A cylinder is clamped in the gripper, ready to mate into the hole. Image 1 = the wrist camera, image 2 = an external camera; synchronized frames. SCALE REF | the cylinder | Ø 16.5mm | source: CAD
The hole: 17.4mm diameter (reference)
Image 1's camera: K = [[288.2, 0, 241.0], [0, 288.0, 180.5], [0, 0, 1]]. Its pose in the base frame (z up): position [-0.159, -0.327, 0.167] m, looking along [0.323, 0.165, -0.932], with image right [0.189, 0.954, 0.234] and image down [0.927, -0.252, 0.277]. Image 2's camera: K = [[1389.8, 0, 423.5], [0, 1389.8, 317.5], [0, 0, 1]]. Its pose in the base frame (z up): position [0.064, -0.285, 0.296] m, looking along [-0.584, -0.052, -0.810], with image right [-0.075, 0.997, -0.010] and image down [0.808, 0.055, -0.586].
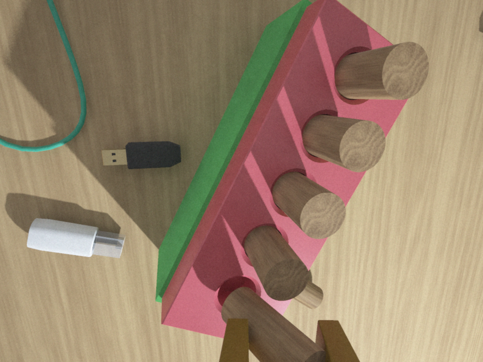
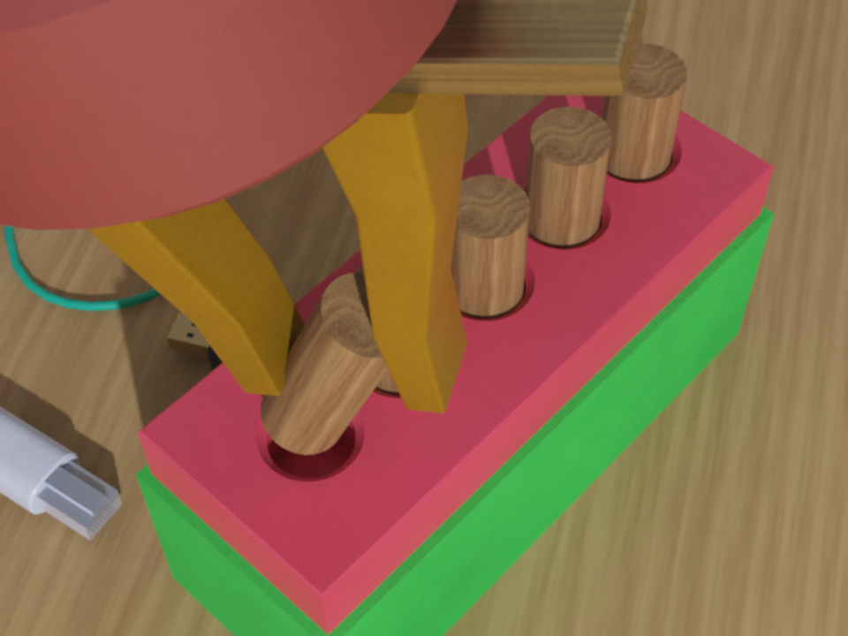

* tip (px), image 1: (238, 305)
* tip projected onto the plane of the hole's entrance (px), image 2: (304, 431)
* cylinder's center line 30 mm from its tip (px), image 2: (351, 340)
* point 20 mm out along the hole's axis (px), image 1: (250, 331)
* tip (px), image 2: (302, 415)
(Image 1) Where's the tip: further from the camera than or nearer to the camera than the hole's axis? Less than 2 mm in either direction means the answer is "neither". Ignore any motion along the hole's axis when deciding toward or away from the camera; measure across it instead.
neither
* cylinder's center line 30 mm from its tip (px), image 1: (290, 355)
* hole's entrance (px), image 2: (310, 434)
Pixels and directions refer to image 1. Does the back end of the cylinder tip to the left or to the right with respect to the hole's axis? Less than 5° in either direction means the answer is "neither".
right
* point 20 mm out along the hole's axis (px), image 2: (302, 377)
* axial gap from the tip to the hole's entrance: 6.1 mm
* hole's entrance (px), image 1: (238, 296)
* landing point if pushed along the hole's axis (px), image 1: (235, 296)
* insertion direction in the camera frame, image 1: [-0.23, -0.28, 0.93]
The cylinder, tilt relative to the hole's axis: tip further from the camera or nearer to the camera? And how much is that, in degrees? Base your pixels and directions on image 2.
further, 8°
